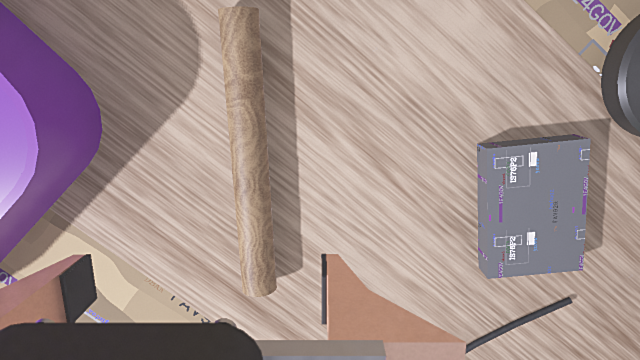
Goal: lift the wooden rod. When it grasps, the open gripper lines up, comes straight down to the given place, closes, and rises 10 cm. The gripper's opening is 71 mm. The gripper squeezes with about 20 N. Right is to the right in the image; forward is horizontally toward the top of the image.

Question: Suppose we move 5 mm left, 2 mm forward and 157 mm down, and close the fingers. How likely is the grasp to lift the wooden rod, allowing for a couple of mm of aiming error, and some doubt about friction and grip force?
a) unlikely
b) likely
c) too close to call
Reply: c
